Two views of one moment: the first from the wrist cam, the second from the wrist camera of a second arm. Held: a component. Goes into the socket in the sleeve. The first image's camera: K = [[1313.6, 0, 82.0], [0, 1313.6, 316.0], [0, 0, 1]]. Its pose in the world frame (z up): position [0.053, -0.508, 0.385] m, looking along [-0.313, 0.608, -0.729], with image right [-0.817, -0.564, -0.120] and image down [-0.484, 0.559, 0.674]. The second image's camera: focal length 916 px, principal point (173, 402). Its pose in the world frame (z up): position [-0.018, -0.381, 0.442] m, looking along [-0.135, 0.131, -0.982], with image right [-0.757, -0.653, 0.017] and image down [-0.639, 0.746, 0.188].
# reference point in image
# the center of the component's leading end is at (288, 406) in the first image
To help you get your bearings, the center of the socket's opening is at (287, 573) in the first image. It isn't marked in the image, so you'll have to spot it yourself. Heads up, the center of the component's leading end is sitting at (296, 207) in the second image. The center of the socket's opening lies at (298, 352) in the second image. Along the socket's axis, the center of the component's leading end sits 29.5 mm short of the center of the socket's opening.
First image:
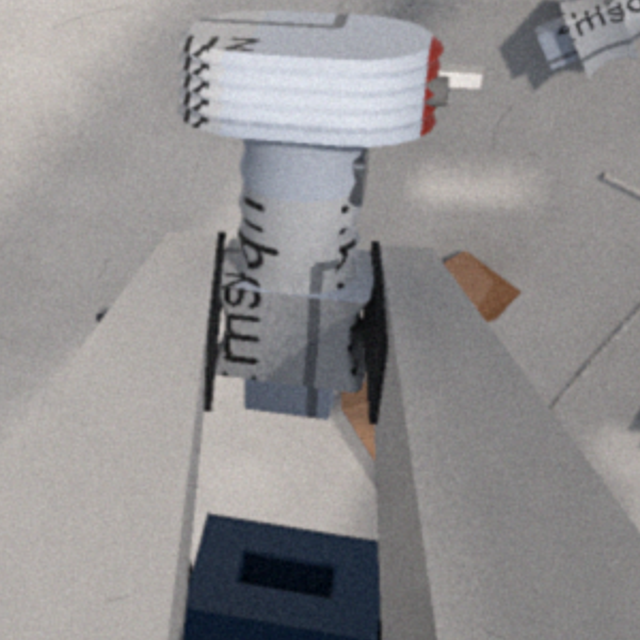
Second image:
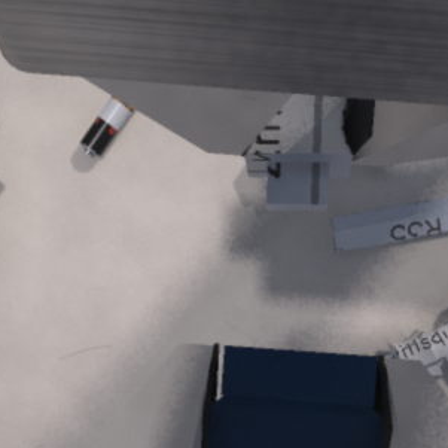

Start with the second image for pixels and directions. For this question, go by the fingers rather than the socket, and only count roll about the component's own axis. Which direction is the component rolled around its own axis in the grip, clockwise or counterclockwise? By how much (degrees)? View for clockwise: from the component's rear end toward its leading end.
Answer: Clockwise, 9 deg
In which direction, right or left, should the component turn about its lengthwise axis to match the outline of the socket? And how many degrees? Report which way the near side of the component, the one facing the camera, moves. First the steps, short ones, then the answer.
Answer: Across its leading end, its midline runs from (267, 207) to (325, 207)
Matched to the socket, that would run from (267, 206) to (325, 207)
So it's rolled about 2° left
Final answer: Right, 2 deg
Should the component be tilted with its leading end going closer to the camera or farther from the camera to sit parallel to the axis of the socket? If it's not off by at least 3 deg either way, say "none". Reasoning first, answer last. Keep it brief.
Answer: Leading end at (296, 207)
20 mm back along its center line: (300, 110)
If it were straight, that would be at (304, 108)
The difference has a component of 2.3 px farther from the camera
At about 1.44 px/mm, that's 2.3 / 1.44 = 1.6 mm
Its rear end leans asin(1.6 / 20) = 5° that way, so its leading end points closer to the camera
Final answer: Farther
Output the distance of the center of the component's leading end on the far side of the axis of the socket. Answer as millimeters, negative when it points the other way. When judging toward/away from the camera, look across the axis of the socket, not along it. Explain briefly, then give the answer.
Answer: The second image: leading end at (296, 207), socket at (298, 352)
The first image: leading end at (288, 406), socket at (287, 573)
Let g be the gap along the axis, d the offset away from the second image's camera, and s the offset to the right in the second image
s ≈ -2.6 mm
In the second image it looks 29.3 mm out along the axis: 1.0 g - 0.03 d = 29.3
In the first image it looks 23.7 mm out along the axis: 0.72 g + 0.7 d - 0.05 s = 23.7
Solving: g = 29.4 mm, d = 3.4 mm
Final answer: 3.4
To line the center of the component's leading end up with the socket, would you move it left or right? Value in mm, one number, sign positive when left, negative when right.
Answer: -2.6
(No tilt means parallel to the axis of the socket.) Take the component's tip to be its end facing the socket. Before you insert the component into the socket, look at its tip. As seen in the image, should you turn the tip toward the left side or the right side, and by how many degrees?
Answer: The left side, 2 degrees
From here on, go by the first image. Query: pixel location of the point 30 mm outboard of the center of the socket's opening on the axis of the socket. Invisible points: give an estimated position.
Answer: (303, 421)
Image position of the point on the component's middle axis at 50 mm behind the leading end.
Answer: (306, 72)
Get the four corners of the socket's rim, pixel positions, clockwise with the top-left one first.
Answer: (245, 551), (334, 566), (330, 596), (239, 580)
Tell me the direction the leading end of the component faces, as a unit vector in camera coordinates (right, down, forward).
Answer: [0.03, 0.88, 0.48]
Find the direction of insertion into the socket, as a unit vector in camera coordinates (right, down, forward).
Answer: [0.01, 0.83, 0.56]
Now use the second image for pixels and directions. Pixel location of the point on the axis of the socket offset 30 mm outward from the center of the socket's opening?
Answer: (310, 201)
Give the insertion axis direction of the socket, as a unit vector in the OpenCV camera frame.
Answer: [-0.07, 1.00, 0.03]
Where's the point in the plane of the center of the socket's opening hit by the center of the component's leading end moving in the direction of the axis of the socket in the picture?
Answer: (285, 351)
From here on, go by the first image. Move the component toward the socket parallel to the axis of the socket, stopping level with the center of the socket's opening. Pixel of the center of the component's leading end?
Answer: (274, 554)
